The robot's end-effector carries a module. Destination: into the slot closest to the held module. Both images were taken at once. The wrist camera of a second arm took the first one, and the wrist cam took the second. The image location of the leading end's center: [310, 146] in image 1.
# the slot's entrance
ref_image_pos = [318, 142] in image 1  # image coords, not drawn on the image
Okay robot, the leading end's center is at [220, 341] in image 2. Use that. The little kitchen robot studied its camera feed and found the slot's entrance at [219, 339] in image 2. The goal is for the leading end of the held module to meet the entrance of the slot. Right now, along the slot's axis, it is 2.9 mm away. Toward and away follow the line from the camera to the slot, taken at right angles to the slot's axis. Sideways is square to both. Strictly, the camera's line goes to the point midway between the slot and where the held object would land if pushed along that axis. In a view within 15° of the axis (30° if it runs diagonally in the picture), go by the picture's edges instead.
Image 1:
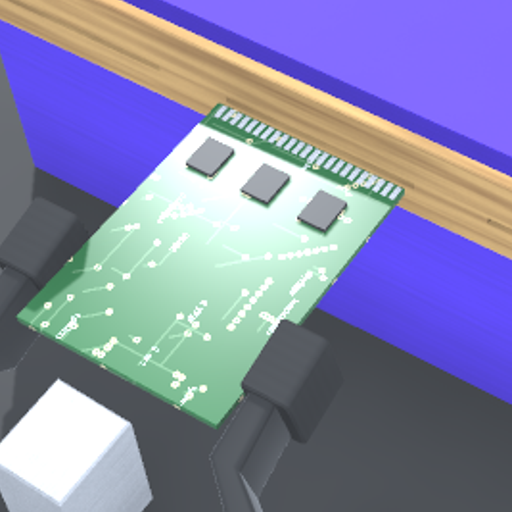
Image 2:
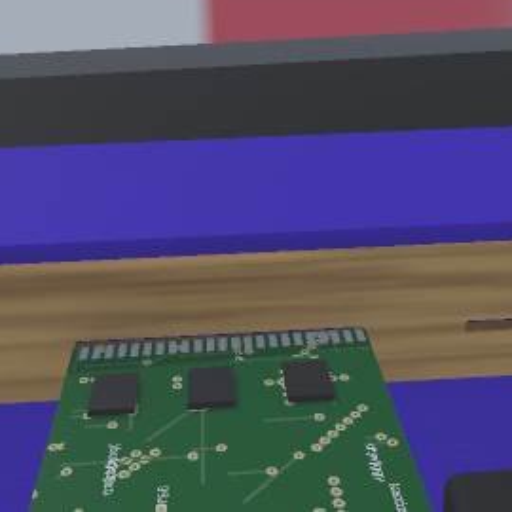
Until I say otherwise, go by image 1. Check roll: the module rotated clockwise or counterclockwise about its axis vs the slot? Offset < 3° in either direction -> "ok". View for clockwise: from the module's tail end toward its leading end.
ok
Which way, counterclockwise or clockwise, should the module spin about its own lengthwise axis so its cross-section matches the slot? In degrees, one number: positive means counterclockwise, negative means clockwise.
-1
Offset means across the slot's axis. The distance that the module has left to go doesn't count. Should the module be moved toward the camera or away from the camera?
away from the camera
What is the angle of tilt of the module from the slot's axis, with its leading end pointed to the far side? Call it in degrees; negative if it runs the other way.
2
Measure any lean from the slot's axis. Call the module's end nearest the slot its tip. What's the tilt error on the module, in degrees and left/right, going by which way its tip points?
2° right
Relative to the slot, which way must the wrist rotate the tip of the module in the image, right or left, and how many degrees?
Left, 2 degrees
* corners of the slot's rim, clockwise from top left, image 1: [225, 96], [414, 183], [413, 189], [226, 102]
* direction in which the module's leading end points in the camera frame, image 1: [0.50, -0.65, 0.57]
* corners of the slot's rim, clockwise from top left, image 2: [75, 341], [361, 326], [361, 337], [76, 352]
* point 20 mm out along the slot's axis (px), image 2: [225, 421]
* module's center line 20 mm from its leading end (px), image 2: [223, 420]
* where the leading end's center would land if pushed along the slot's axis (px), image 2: [219, 331]
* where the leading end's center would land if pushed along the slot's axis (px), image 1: [317, 137]
